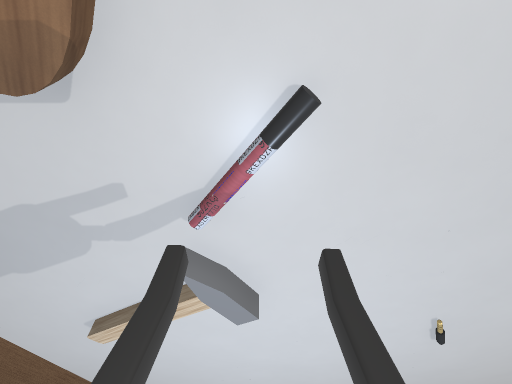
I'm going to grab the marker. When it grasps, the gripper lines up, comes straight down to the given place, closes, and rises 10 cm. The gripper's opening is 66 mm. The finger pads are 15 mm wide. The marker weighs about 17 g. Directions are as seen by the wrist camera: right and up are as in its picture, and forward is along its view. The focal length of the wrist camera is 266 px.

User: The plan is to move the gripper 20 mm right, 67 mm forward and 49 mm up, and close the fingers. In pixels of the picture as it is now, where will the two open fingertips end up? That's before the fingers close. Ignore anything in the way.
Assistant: (236, 167) and (324, 170)

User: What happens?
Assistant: A finger hits the marker on the way in.
